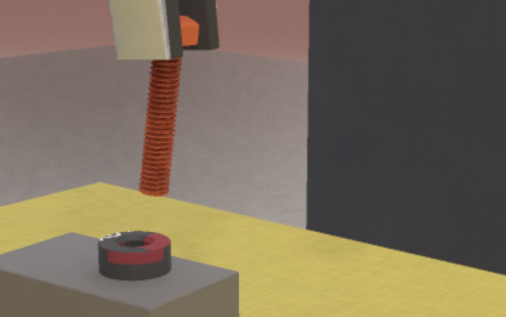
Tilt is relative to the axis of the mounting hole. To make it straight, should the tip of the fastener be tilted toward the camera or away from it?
The tip should be tilted 4° toward the camera.
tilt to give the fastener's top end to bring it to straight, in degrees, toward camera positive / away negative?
-4°
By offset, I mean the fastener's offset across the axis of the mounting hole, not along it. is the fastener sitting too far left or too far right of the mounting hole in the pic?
too far right
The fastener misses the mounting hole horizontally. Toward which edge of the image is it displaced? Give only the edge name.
right
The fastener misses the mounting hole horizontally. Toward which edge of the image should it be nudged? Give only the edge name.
left
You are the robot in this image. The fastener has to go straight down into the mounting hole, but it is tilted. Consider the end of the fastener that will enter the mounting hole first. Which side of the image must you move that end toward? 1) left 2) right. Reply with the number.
2
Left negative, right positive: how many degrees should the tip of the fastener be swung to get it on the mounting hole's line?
7°
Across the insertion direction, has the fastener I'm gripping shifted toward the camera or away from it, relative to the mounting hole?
It has shifted away from the camera.
